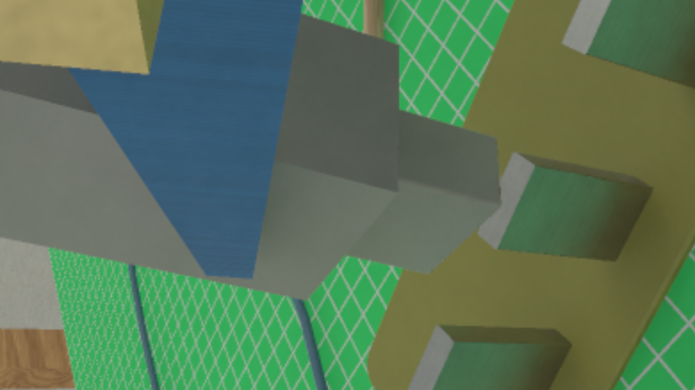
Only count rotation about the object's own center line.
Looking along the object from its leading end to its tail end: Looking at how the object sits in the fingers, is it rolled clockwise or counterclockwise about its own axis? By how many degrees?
0°
